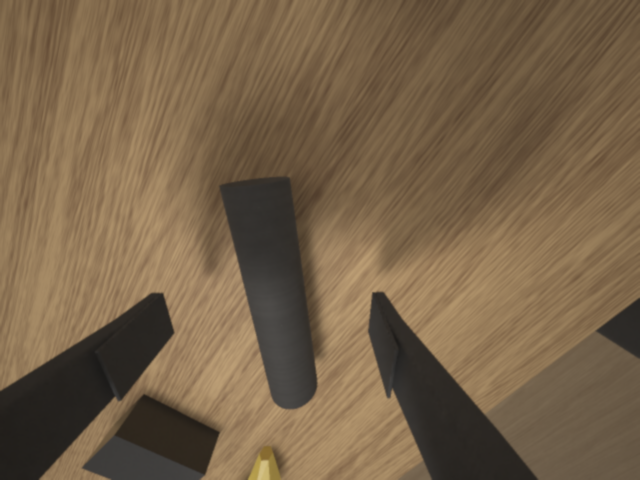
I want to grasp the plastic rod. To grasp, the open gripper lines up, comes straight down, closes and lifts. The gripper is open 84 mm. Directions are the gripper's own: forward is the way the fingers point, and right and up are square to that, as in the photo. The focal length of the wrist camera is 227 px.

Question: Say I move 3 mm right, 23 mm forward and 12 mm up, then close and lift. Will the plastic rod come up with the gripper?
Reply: Yes

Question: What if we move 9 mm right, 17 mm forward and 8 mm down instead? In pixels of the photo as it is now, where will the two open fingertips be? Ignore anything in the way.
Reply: (212, 303) and (379, 302)

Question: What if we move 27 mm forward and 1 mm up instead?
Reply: (200, 277) and (358, 276)

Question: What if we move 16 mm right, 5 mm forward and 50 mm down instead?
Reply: (228, 385) and (389, 384)

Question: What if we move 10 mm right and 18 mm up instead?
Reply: (184, 275) and (398, 275)

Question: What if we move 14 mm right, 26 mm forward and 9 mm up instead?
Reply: (224, 266) and (386, 265)

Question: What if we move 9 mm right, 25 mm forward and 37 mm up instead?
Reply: (202, 211) and (382, 212)

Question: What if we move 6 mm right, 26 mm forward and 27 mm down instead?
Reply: (219, 323) and (366, 322)
